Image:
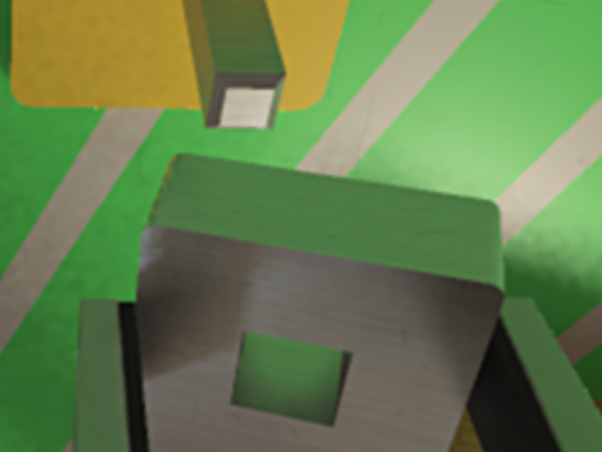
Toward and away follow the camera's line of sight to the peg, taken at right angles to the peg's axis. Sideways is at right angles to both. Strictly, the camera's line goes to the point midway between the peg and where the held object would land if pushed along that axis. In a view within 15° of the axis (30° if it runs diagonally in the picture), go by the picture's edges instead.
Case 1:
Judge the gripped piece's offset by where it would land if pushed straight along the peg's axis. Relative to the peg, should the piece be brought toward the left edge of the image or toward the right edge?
It should be brought toward the left edge.
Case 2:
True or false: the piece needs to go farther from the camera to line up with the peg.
True
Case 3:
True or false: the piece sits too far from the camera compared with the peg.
False
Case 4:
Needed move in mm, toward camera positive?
-5 mm
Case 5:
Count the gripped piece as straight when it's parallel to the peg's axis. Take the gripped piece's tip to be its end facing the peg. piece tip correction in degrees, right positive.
-14
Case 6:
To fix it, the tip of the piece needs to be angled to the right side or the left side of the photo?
It needs to be angled to the left side.
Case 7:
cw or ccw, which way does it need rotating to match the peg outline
cw
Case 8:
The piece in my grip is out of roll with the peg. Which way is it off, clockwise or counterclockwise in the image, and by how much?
Counterclockwise, by 2°.
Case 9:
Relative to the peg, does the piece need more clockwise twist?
Yes.
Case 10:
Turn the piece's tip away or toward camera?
toward
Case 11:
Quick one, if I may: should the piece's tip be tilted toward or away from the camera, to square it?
Toward
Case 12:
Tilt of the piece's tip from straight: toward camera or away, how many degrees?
Away, 11°
